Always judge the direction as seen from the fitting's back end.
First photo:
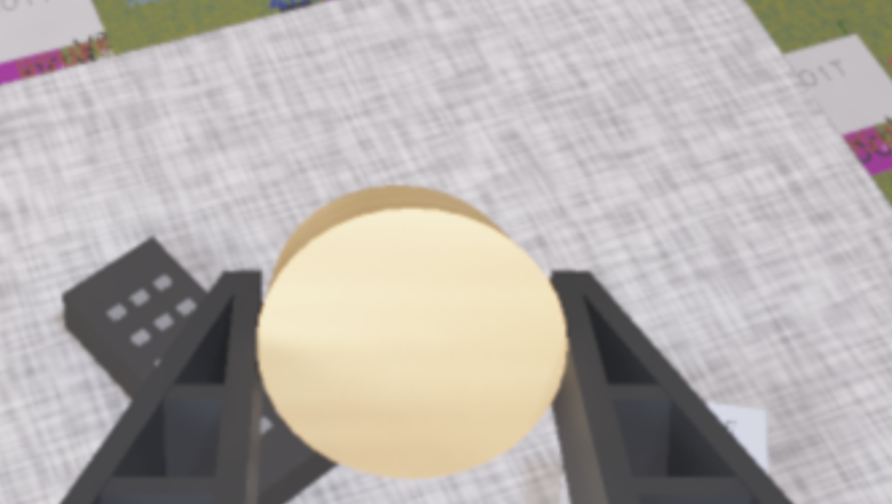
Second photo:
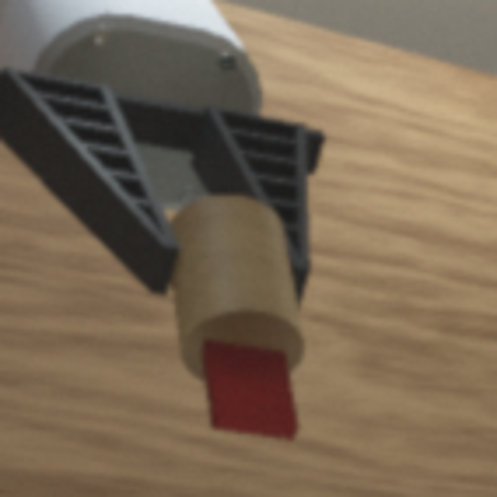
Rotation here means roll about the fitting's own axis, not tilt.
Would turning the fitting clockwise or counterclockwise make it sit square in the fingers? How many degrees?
0°
